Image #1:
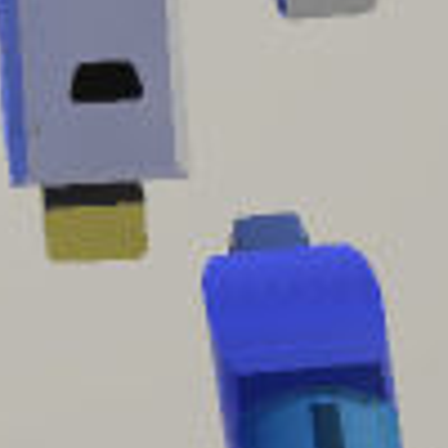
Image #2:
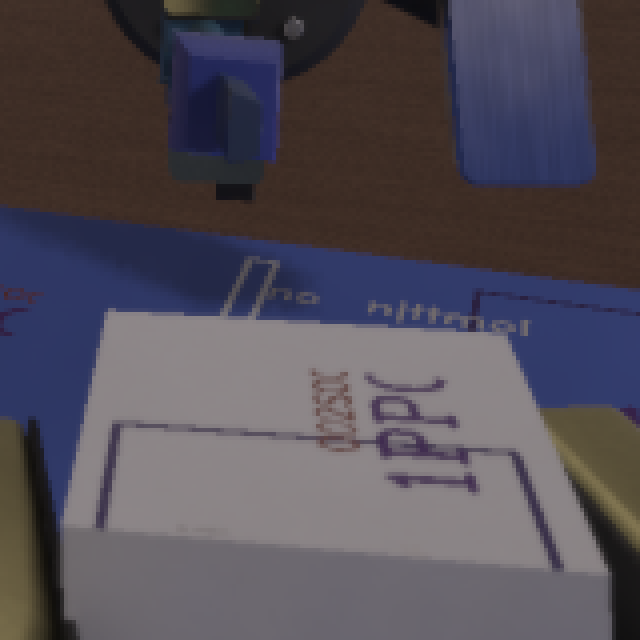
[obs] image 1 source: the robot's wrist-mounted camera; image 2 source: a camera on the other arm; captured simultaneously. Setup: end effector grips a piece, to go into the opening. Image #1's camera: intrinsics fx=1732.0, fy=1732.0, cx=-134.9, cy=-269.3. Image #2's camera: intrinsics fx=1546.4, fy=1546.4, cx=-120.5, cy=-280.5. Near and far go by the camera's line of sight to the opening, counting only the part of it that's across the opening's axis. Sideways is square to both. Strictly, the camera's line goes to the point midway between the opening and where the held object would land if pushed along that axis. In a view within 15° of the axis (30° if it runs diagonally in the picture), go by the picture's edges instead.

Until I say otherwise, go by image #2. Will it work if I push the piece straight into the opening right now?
Not yet. Swing the piece's rear end 6 deg right and 5 deg to the near side, pivoting on its tip. Roll it 5 deg clockwise, as seen from its rear end. Shift the piece 3 mm right and 12 mm to the far side. Then guide it straight in.
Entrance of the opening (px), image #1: (105, 81)
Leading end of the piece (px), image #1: (267, 231)
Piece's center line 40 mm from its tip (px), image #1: (312, 411)
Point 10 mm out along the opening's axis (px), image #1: (112, 97)
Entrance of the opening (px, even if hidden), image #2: (293, 447)
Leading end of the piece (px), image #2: (244, 129)
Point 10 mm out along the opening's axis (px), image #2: (289, 399)
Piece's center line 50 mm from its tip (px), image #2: (213, 76)
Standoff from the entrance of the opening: 62 mm
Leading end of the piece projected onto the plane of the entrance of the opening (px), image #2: (248, 310)
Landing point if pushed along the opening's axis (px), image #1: (187, 101)

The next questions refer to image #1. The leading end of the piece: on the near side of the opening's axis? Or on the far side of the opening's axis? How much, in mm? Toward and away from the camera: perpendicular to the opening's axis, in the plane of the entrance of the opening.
Far side, 8 mm

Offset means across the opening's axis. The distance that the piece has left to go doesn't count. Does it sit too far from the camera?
Yes.
